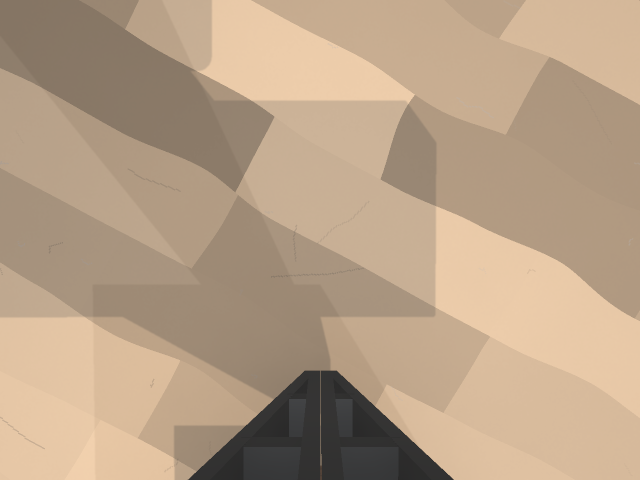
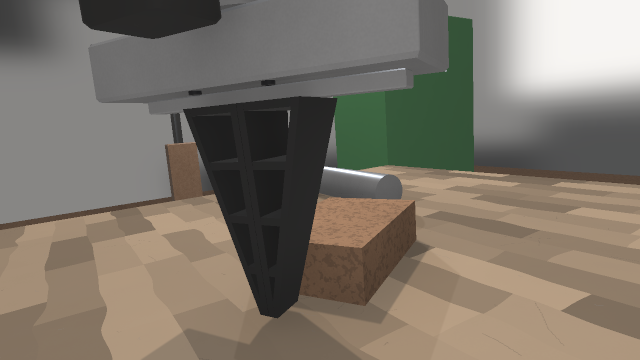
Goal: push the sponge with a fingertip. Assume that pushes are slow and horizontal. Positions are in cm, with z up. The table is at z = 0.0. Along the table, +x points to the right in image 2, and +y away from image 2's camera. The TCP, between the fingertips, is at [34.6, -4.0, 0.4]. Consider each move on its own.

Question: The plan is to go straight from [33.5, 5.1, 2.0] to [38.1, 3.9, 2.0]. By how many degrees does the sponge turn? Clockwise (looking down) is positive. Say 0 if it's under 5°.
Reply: 14

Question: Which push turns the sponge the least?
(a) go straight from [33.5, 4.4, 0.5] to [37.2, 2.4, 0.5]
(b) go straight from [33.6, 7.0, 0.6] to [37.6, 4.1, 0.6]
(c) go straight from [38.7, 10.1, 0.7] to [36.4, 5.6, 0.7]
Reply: (a)

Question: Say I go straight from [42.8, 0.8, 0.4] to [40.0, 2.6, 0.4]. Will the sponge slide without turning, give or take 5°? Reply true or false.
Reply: false

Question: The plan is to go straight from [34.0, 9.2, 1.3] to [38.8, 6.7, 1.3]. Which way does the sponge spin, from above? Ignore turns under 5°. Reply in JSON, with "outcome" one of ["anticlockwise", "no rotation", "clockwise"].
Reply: {"outcome": "clockwise"}

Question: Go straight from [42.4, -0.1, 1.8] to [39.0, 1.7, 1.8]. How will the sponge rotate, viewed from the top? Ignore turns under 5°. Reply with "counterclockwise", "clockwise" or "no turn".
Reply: no turn

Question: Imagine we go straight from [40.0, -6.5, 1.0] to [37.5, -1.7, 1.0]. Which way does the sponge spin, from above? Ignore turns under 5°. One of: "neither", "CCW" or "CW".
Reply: CW

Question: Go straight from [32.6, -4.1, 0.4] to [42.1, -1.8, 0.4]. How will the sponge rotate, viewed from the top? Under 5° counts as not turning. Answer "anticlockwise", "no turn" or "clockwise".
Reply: anticlockwise

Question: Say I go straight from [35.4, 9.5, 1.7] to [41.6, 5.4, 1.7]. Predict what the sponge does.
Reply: It slides, and turns clockwise by about 40° (seen from above).

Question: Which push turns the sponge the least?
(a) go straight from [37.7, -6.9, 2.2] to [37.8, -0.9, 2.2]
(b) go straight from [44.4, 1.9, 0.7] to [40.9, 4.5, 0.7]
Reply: (a)
